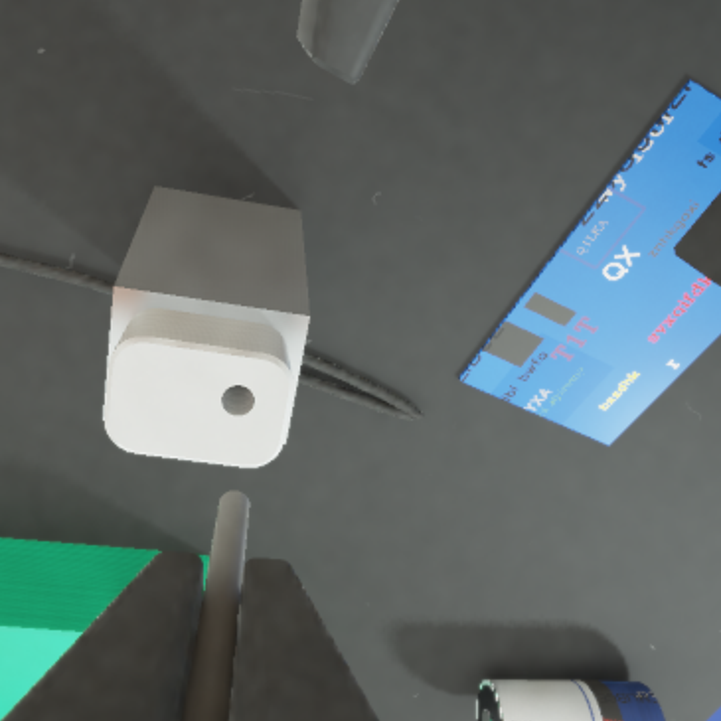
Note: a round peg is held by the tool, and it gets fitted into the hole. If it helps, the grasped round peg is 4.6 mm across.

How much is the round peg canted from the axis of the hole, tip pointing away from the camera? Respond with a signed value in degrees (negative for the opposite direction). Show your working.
Tip at (234, 504)
30 mm back along its center line: (216, 636)
If it were straight, that would be at (231, 641)
The difference has a component of 5.1 px nearer to the camera
At about 6.98 px/mm, that's 5.1 / 6.98 = 0.7 mm
Its back end leans asin(0.7 / 30) = 1° that way, so its tip points further from the camera
Answer: 1

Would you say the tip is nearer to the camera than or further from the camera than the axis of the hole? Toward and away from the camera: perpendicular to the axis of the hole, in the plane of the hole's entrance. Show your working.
Tip at (234, 504), hole at (238, 400)
Gap along the axis ≈ 10.3 mm
Pushed straight in, it lands at (235, 471)
Its miss has a component of 71.1 px further from the camera
Scale that way ≈ 5.53 px/mm
Offset = 71.1 / 5.53 = 12.9 mm
Answer: further

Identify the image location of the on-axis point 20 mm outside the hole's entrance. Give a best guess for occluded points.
(236, 458)

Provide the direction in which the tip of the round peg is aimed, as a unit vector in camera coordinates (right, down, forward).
[0.01, -0.36, 0.93]

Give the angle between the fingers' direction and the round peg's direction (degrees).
0°

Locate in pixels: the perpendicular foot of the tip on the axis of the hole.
(237, 427)
